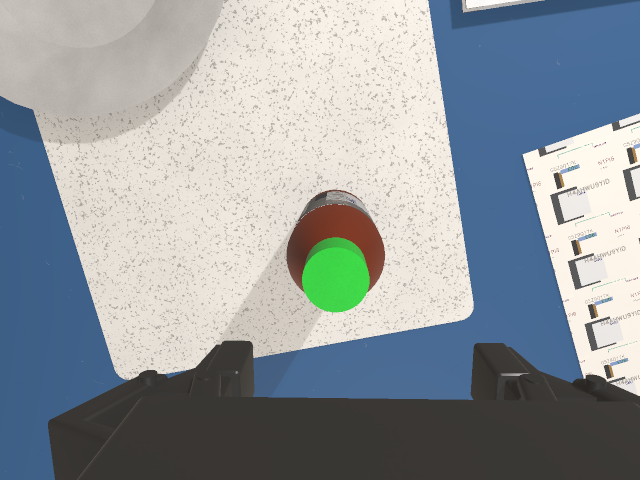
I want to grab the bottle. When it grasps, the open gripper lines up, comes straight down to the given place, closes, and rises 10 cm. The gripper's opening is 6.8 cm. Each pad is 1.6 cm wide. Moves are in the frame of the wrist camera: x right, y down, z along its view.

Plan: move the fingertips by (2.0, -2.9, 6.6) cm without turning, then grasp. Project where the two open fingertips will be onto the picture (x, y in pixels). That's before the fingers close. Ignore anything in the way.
(319, 265) and (468, 265)

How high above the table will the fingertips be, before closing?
12.2 cm

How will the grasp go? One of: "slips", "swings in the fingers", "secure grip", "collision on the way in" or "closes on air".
collision on the way in

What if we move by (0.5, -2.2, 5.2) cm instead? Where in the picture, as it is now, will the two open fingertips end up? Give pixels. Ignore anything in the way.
(283, 283) and (444, 284)
